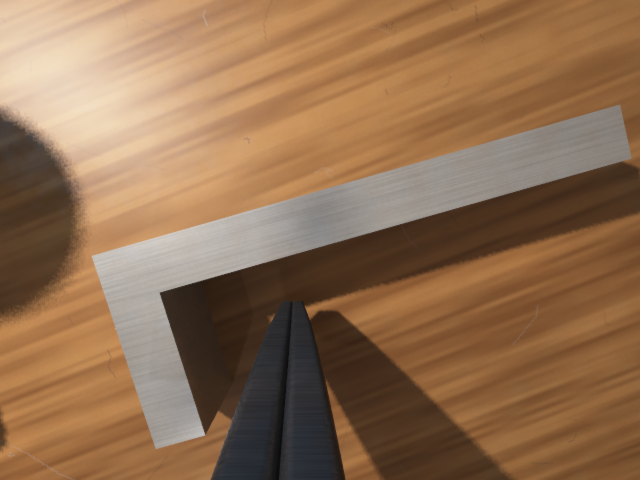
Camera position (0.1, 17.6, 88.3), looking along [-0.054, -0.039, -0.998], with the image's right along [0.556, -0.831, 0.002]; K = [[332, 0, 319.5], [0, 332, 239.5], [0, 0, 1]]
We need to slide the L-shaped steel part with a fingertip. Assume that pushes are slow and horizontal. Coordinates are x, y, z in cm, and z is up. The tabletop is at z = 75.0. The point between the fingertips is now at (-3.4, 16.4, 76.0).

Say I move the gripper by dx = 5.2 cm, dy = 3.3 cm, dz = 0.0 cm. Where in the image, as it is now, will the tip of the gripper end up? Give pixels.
(296, 148)

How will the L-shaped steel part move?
It slides, and turns clockwise by about 20° (seen from above).
